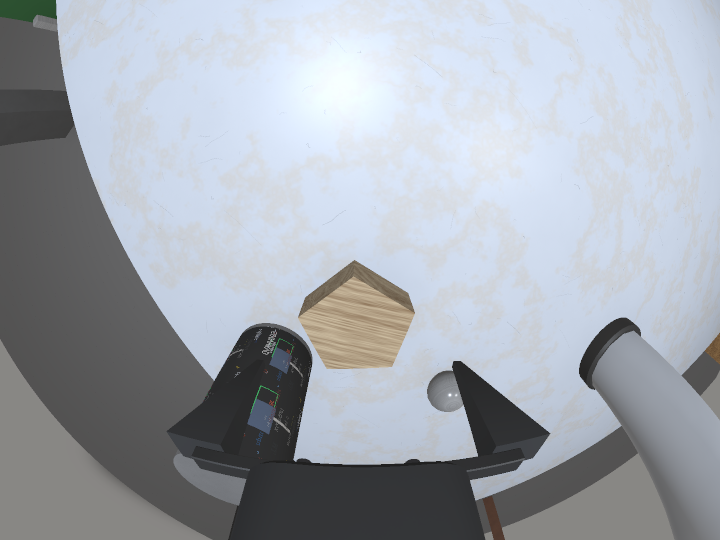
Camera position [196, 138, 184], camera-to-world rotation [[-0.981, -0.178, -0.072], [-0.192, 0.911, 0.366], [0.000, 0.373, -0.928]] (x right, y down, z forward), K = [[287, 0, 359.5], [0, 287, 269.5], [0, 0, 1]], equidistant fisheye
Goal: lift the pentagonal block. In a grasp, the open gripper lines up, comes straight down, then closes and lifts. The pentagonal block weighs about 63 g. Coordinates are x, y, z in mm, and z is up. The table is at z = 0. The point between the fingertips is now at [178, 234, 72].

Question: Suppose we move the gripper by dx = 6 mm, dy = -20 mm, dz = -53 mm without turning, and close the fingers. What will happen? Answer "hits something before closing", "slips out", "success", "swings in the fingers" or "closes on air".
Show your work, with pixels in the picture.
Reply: Open fingertips: [279, 284] and [431, 285]
Their height above the table: 19 mm
Way in: clear.
The fingers overlap it by 10 mm from their tips.
They meet a corner or a slope.
That's too steep for friction to hold.
Answer: slips out
